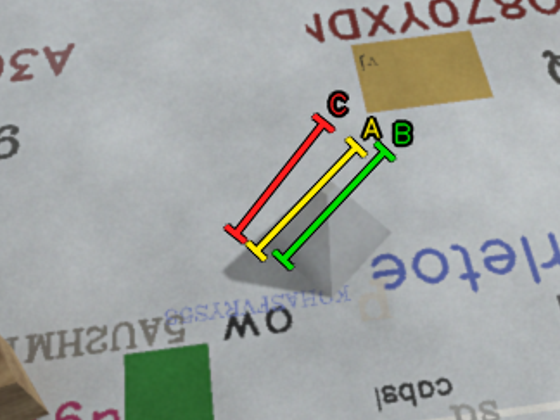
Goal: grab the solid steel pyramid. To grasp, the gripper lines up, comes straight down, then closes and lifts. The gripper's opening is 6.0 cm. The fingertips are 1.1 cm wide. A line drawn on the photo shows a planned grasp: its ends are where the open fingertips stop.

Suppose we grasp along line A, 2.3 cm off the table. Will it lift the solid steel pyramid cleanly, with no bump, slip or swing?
Yes
